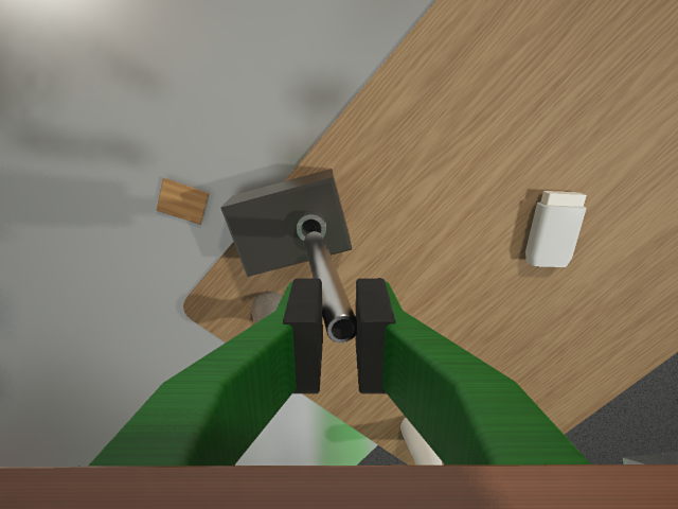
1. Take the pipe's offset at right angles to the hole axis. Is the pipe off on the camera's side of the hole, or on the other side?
the other side
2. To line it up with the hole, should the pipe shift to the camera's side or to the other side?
the camera's side
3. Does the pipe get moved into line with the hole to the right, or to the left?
left
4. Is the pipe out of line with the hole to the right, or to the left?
right
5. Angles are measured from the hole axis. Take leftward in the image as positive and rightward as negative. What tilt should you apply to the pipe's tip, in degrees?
-7°
